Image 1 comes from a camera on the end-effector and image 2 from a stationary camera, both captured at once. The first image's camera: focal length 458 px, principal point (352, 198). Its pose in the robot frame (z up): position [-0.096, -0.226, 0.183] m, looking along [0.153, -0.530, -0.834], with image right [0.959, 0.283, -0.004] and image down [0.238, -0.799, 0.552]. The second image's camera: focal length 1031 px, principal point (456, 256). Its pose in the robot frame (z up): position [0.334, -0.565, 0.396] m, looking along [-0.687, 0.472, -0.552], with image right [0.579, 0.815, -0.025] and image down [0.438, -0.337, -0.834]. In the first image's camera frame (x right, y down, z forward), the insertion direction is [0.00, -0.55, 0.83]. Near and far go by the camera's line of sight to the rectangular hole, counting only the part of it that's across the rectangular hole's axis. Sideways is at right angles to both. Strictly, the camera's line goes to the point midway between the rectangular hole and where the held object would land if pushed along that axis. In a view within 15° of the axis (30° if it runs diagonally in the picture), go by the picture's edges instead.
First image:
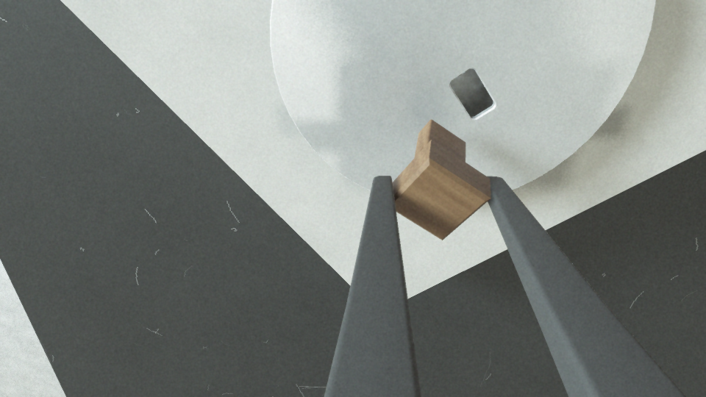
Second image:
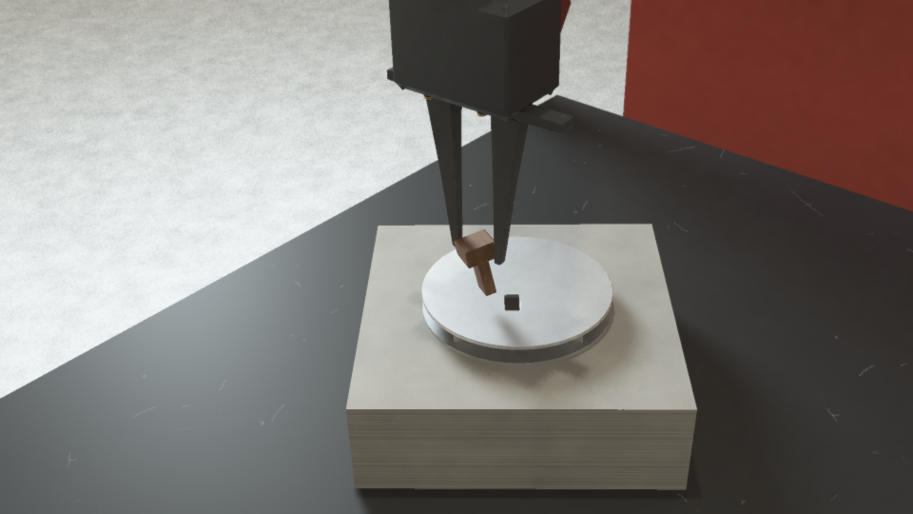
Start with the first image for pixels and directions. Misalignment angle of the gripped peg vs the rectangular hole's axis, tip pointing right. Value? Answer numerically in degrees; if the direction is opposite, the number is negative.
12

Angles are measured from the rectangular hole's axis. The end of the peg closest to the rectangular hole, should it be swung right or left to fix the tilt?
It should be swung left.

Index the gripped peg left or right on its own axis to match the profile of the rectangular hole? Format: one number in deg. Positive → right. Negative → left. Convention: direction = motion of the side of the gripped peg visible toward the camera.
22

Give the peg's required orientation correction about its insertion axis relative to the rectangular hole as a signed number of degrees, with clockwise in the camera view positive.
22°

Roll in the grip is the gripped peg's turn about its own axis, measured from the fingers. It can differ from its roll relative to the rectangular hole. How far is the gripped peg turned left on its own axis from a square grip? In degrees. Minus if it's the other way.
-31

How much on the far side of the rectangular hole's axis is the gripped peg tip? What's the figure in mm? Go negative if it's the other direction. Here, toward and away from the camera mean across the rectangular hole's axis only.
3.6

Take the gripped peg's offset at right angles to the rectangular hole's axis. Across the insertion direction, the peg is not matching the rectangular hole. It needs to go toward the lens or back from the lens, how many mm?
Toward the lens, 3.6 mm.

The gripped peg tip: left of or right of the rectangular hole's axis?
Left

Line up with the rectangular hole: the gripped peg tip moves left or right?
Right

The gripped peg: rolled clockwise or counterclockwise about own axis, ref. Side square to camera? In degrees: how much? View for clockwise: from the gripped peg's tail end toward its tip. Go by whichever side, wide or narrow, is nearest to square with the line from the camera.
Clockwise, 34 degrees

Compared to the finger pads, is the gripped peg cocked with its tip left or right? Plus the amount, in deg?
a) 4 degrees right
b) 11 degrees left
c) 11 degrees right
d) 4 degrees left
c
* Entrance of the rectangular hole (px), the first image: (472, 94)
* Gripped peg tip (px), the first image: (442, 138)
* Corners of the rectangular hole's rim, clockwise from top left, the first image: (448, 83), (473, 67), (496, 106), (472, 120)
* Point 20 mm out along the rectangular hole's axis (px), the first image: (488, 120)
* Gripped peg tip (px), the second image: (487, 289)
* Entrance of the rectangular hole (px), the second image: (512, 302)
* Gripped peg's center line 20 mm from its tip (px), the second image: (479, 259)
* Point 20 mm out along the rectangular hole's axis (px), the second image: (512, 273)
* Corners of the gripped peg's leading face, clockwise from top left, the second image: (478, 285), (488, 281), (497, 292), (486, 296)
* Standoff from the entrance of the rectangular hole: 10.8 mm
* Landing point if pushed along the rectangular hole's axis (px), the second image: (487, 304)
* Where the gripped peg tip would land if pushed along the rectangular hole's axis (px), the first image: (436, 123)

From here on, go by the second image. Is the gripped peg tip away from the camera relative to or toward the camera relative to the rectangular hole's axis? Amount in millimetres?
Toward, 1.9 mm

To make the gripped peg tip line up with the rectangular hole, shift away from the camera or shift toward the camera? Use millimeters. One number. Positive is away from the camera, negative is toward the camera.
1.9
